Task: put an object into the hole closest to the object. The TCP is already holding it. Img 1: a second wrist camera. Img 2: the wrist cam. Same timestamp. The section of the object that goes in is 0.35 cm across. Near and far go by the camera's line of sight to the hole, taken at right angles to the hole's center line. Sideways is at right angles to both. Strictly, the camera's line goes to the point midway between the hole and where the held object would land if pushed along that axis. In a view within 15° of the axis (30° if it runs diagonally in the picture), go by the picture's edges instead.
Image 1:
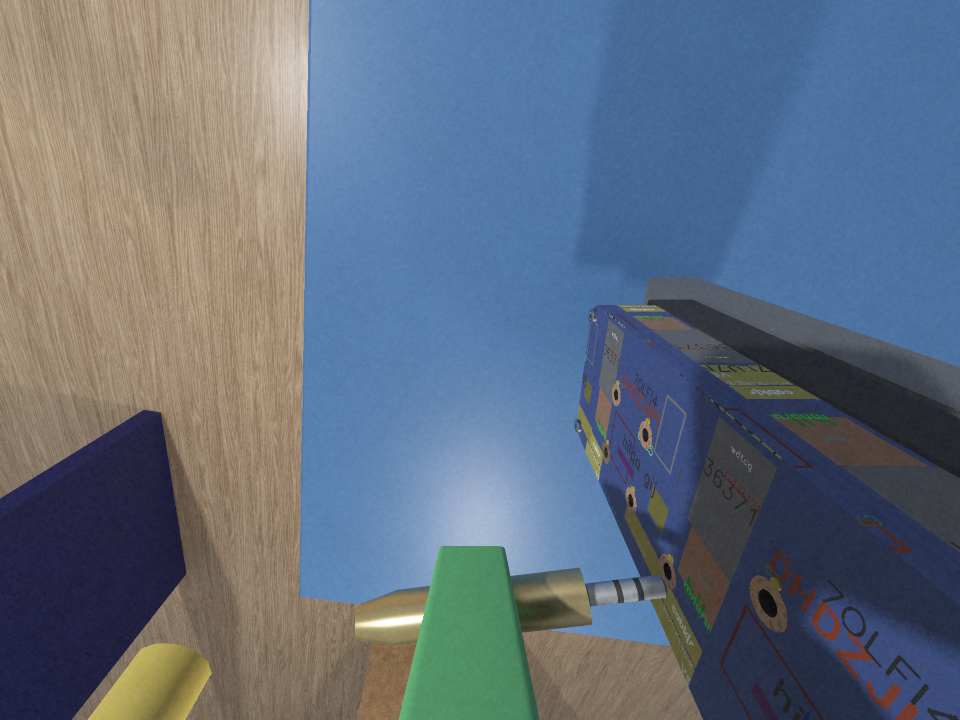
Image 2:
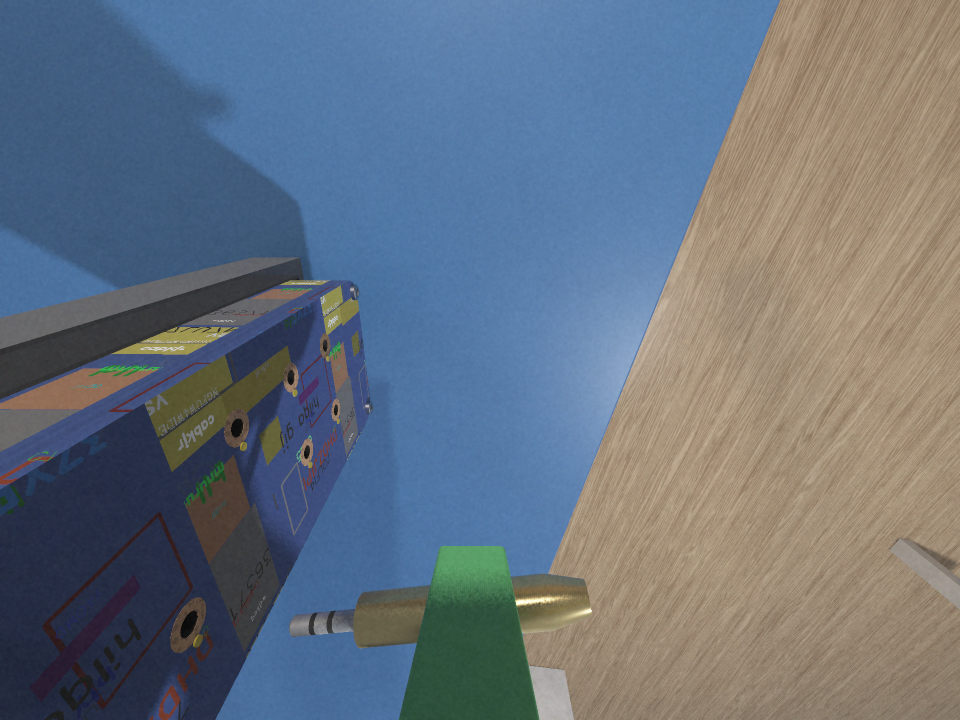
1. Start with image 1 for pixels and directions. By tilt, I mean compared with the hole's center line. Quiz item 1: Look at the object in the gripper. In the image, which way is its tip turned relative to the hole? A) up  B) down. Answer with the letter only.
A
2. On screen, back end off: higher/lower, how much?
Lower, 6°
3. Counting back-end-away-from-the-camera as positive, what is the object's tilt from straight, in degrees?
8 degrees
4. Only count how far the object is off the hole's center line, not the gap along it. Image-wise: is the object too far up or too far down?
Too far up
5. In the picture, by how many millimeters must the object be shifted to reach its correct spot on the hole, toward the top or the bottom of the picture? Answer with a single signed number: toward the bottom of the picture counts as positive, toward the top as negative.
+2 mm
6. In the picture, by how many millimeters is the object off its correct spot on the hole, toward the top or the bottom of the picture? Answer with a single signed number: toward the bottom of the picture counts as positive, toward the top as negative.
-2 mm
